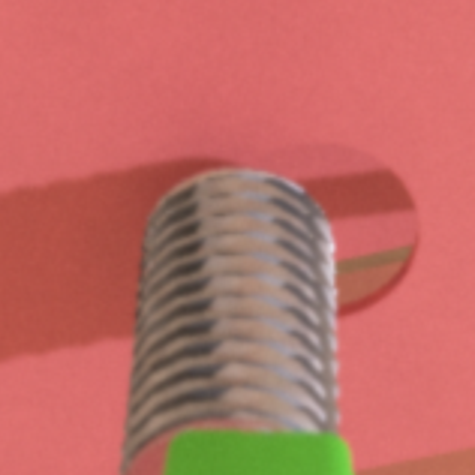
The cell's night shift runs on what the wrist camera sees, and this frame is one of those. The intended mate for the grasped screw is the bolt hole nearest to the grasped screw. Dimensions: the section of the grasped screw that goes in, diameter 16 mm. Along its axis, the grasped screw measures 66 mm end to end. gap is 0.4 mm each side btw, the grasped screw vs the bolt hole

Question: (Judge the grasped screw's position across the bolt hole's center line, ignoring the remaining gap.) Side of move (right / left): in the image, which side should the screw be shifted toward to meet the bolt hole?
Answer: Right
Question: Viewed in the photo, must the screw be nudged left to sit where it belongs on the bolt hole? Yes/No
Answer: No
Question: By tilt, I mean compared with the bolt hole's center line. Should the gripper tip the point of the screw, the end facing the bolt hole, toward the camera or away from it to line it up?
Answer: Away from it
